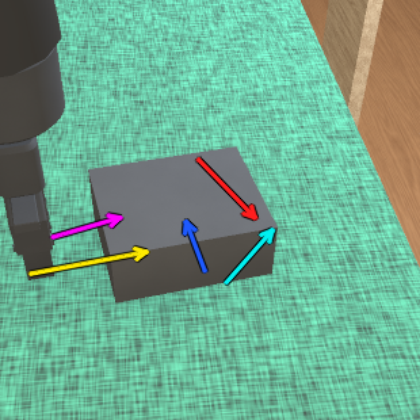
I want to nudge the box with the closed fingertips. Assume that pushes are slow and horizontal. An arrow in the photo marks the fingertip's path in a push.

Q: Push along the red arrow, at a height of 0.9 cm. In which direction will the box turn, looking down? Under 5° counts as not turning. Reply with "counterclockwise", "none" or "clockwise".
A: clockwise
